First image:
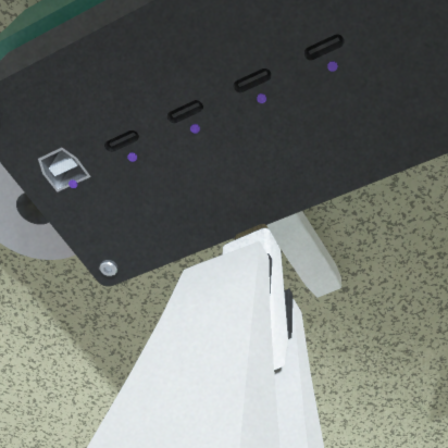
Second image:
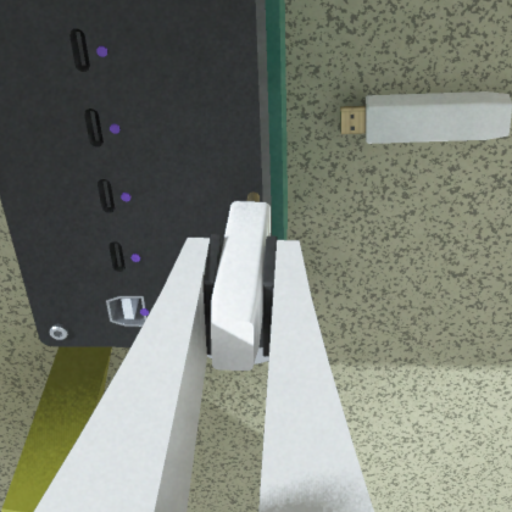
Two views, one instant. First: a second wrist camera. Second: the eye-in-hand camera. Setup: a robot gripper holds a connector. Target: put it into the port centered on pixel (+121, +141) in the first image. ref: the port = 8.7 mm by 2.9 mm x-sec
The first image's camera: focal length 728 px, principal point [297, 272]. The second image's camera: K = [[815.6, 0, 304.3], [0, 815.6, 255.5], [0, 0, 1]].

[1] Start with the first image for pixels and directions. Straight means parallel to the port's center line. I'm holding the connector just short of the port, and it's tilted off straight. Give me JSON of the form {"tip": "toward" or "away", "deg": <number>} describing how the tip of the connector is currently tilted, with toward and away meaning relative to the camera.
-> {"tip": "away", "deg": 5}
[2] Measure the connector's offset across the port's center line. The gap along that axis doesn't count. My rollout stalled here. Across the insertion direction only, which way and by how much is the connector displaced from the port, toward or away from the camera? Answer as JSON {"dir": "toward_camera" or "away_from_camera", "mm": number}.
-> {"dir": "away_from_camera", "mm": 10.8}
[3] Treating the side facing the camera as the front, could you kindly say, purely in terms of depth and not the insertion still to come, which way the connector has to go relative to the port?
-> Toward the front
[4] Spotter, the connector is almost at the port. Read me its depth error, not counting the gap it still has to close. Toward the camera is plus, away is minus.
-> -10.8 mm
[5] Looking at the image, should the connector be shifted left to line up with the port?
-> Yes
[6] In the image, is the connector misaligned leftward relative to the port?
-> No
